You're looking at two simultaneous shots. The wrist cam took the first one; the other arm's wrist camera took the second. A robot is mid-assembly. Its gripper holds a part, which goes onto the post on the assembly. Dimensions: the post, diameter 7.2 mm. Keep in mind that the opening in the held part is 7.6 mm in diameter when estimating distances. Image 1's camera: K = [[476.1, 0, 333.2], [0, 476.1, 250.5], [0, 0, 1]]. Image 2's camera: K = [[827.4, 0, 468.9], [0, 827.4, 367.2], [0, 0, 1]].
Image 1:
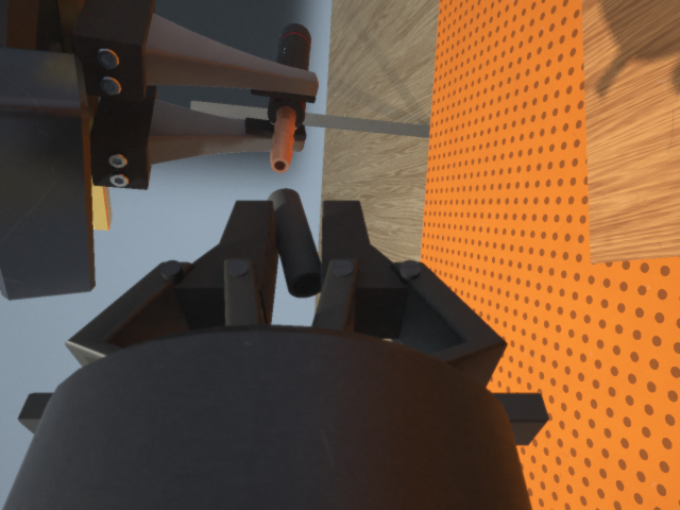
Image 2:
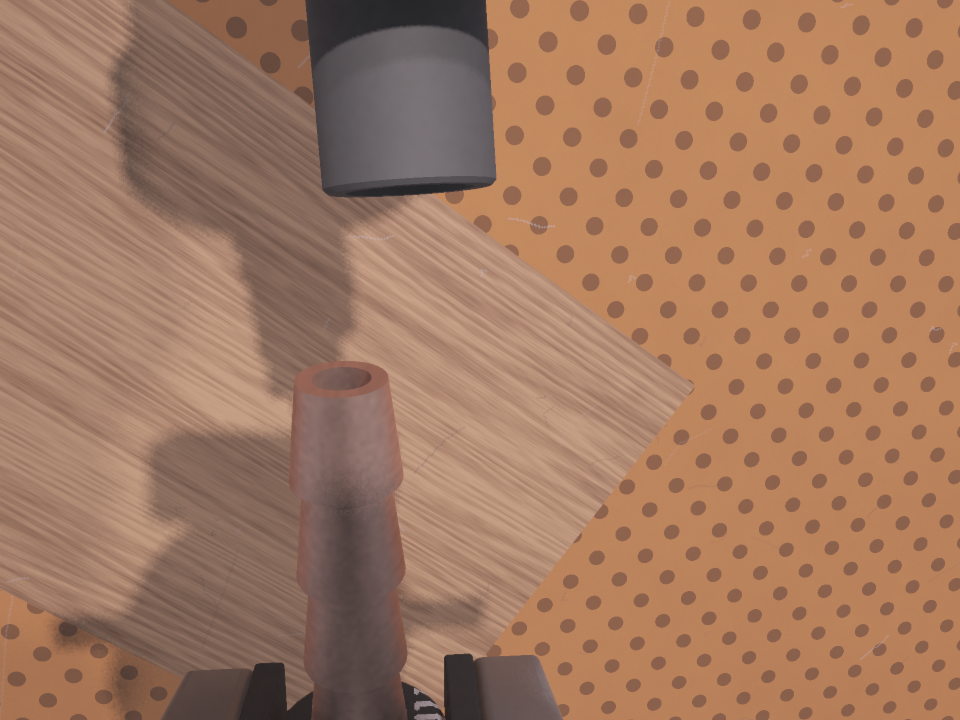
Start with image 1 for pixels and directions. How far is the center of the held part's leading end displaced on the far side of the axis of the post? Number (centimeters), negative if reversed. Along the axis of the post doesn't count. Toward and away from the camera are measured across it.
0.45
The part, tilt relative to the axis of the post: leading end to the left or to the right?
Left
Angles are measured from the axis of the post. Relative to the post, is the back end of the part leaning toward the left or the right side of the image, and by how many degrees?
Toward the right side, 14 degrees
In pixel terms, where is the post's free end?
[279, 165]
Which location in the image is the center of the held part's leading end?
[283, 200]
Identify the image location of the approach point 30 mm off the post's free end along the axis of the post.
[271, 235]
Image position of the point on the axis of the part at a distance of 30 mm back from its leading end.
[304, 275]
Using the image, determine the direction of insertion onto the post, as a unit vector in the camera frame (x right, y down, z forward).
[0.00, -0.74, 0.68]
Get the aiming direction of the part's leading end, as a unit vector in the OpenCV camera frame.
[-0.25, -0.72, 0.65]
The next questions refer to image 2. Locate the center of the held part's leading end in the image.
[410, 190]
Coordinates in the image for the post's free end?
[341, 378]
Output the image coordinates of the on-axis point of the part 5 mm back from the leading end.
[403, 101]
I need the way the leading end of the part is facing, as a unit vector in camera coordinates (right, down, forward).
[0.07, 0.99, 0.15]
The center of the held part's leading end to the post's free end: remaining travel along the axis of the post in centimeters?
1.07 cm
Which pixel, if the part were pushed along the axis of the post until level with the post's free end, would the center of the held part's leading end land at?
[413, 360]
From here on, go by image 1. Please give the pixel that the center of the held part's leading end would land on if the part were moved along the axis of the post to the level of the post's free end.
[285, 178]
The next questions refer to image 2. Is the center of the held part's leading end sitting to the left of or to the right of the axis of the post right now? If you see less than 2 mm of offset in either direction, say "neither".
Right
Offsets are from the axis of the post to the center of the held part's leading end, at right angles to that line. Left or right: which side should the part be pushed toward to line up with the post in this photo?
left
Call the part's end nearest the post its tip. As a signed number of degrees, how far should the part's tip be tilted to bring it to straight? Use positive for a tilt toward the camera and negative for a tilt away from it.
-14°
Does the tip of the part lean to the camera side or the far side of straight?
It leans to the camera side, by 14°.
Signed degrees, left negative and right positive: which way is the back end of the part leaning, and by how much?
-3°
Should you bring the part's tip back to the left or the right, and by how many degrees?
The left, 3°
